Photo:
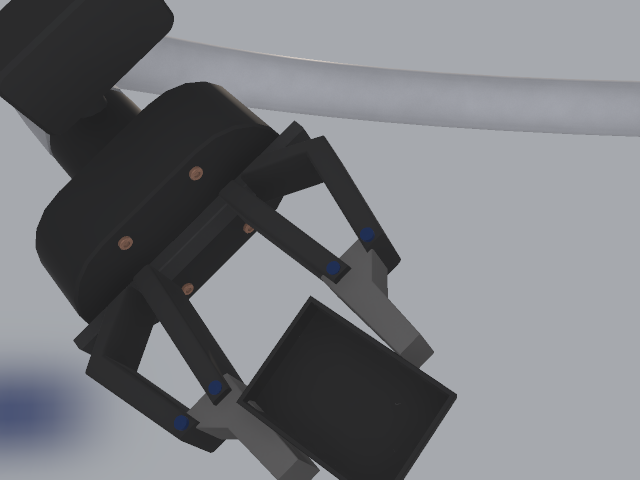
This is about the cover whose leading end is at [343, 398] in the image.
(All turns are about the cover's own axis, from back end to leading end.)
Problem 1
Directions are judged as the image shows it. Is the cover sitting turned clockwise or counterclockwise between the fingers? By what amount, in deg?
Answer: 10.4 deg counterclockwise
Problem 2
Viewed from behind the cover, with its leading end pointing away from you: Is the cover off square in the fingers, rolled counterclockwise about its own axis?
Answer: no
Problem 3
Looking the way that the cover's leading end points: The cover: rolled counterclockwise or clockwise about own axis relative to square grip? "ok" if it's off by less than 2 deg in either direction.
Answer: clockwise
